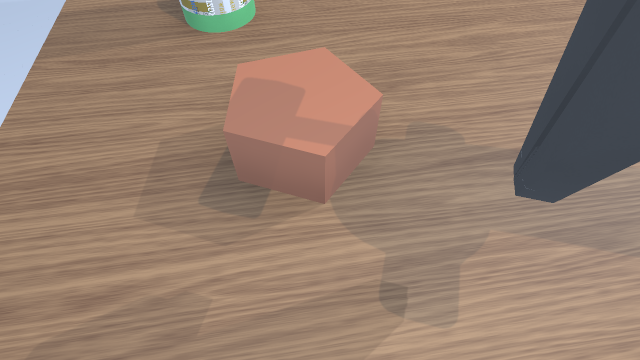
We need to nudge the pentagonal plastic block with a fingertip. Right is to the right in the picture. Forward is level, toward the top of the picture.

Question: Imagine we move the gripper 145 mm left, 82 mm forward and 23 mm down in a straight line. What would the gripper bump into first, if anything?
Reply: The pentagonal plastic block
